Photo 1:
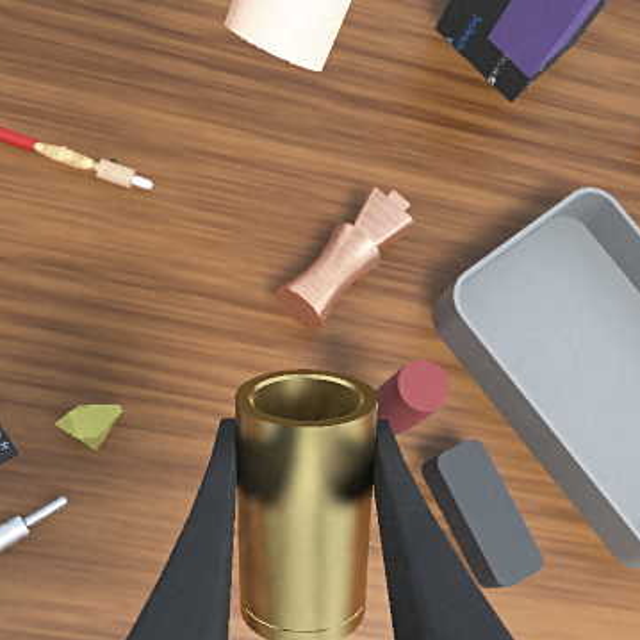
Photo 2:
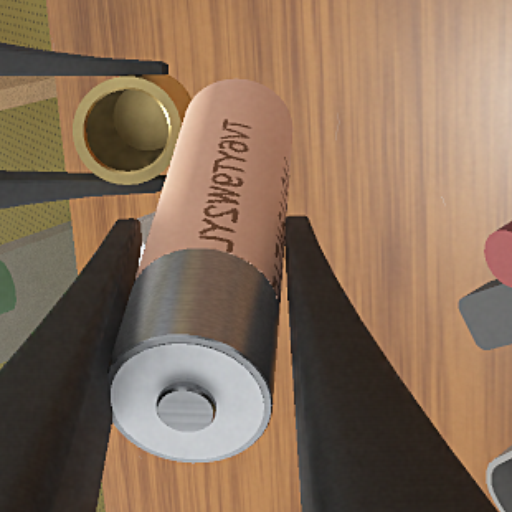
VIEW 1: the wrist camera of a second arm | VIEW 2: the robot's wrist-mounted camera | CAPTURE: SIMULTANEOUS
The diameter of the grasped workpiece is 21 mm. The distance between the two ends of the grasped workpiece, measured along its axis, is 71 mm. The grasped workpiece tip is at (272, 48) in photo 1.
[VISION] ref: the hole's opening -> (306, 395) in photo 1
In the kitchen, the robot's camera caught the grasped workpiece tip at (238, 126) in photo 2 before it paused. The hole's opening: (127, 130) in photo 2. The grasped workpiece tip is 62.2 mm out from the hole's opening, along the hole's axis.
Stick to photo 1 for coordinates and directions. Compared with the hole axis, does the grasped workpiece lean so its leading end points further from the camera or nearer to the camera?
Further
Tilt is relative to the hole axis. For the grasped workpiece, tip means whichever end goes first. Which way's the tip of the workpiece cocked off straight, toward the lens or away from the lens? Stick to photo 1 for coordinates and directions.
Away
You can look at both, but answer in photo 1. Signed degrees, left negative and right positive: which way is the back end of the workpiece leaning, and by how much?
+24°
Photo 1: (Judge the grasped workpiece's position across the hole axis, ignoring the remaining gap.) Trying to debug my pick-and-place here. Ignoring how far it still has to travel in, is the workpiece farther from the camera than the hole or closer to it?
Farther
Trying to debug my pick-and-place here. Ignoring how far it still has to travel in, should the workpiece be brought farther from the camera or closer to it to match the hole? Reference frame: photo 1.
Closer
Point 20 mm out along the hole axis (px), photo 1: (308, 298)
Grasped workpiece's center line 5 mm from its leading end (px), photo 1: (283, 23)
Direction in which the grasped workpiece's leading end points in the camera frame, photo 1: [-0.40, 0.79, 0.47]
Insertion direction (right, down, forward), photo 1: [0.00, 0.90, 0.44]
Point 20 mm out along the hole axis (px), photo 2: (115, 138)
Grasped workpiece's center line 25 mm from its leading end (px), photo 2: (225, 198)
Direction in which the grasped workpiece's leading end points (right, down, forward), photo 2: [0.06, -0.42, 0.90]
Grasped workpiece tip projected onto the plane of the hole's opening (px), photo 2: (242, 104)
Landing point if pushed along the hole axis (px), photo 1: (273, 343)
